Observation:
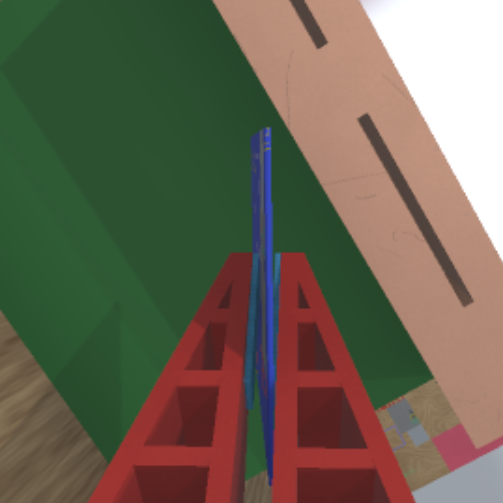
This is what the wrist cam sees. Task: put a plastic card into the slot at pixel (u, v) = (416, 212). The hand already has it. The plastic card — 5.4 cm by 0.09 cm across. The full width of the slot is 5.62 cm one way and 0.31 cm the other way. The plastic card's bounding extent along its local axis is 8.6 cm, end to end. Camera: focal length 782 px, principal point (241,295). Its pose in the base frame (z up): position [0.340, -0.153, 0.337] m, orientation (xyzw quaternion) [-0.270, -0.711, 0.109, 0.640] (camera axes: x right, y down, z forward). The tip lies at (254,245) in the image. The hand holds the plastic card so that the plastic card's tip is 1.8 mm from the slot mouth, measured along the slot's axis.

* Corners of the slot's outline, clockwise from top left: (356,119), (367,112), (474,301), (463,307)
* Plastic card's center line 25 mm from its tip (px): (257,258)
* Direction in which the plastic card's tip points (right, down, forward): [-0.01, -0.18, 0.98]
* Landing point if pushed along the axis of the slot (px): (254,243)
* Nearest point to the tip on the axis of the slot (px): (418,213)

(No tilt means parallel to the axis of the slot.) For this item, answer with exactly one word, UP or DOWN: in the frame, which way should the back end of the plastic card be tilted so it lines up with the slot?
DOWN

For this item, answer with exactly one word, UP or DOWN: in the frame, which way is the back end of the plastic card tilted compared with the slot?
UP

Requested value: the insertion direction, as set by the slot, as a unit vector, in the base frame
[-1.00, 0.00, 0.00]

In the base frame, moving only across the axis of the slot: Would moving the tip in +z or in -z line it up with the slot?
+z

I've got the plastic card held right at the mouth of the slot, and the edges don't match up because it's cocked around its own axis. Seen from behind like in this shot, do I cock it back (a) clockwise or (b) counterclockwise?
b

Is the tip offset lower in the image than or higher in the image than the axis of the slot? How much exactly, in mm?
8.3 mm lower

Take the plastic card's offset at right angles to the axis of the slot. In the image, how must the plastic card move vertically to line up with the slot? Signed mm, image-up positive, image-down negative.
+8.3 mm

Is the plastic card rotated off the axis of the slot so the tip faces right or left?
Left

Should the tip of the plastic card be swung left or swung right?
It should be swung right.

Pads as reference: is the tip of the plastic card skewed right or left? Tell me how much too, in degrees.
5° left

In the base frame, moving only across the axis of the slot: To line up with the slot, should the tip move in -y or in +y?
+y

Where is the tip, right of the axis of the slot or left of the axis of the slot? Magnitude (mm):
41.1 mm left
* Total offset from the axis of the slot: 41.9 mm
